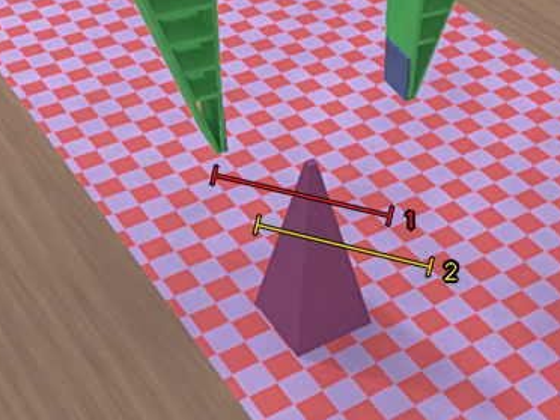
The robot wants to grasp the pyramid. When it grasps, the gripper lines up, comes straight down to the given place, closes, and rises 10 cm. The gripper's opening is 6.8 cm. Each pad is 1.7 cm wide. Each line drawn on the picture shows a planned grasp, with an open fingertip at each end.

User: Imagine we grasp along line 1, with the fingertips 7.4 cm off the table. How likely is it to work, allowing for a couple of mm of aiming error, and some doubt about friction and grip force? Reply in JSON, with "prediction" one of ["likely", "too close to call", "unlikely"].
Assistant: {"prediction": "unlikely"}
